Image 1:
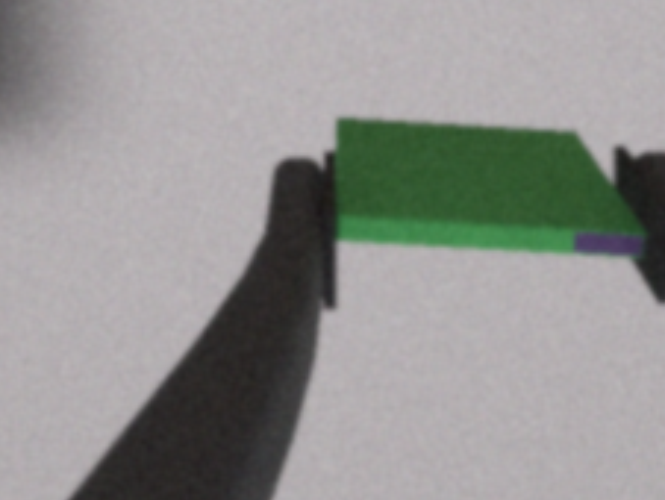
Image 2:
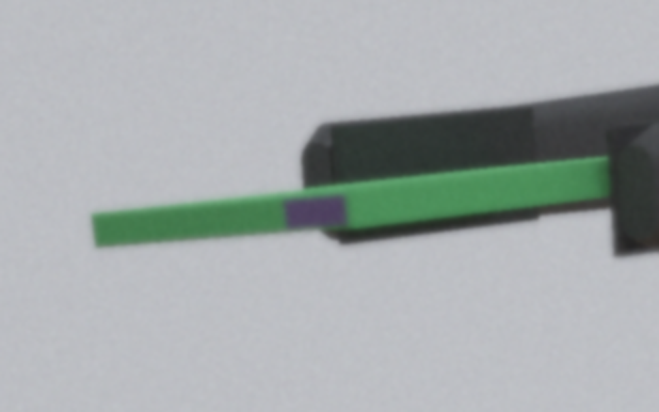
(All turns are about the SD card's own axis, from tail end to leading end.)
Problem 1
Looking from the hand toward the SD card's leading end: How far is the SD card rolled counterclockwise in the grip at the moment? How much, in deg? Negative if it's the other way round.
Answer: -4.4

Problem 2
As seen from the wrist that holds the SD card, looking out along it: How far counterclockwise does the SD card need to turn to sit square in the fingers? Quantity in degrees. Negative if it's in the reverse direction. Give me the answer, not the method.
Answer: 4.4

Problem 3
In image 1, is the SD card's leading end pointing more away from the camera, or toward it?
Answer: away

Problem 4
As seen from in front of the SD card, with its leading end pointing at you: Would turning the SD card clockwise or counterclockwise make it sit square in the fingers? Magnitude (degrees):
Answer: 4.4 deg clockwise
